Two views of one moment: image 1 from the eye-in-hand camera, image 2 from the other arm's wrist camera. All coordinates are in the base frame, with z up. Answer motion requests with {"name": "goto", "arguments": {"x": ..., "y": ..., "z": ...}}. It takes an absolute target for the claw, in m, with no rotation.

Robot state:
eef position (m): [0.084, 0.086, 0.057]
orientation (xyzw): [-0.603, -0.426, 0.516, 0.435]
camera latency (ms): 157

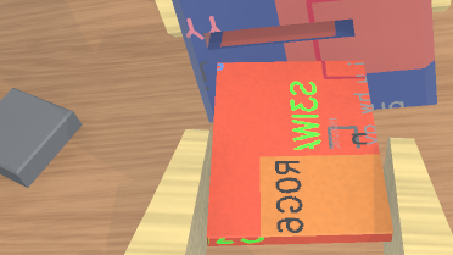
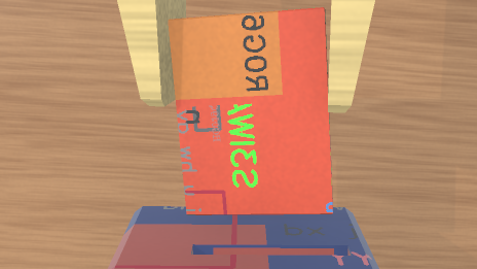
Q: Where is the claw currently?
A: [0.084, 0.086, 0.057]
